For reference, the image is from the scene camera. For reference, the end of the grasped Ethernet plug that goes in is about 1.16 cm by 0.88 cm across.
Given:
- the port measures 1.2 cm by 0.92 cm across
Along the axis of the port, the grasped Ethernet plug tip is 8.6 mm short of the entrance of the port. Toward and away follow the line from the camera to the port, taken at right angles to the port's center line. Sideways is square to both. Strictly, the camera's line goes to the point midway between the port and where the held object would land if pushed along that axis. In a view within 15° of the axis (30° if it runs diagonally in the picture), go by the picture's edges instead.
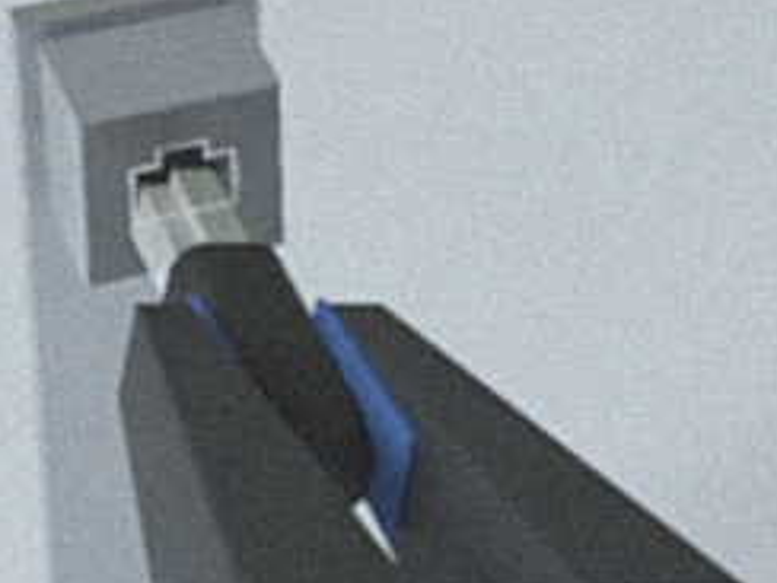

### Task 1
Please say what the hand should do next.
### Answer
Roll the grasped Ethernet plug 15° anticlockwise, as seen from its tail end. Move the grasped Ethernet plug 1.3 mm to the right and 4.1 mm further from the camera. Then guide it straight in.
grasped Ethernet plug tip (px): [182, 209]
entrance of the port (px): [183, 186]
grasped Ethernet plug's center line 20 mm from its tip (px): [233, 307]
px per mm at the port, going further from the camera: 6.5
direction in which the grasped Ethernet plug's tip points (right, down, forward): [-0.31, -0.43, 0.85]
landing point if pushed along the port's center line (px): [162, 167]
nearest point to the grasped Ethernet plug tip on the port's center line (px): [204, 228]
